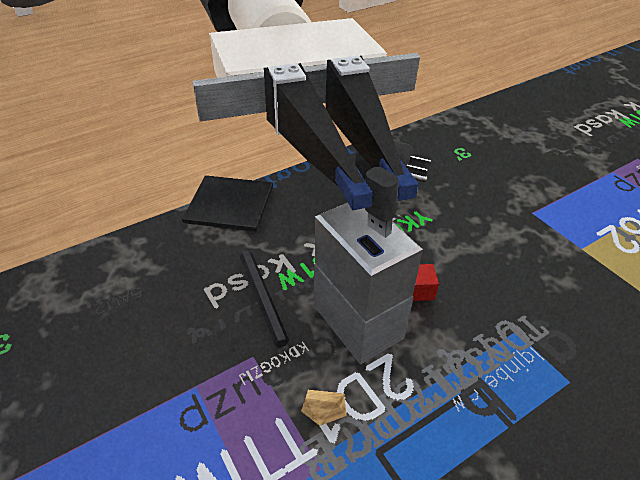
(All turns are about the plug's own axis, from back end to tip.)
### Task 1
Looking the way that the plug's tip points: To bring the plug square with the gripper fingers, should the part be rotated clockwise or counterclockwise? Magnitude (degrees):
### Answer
Clockwise, 25°
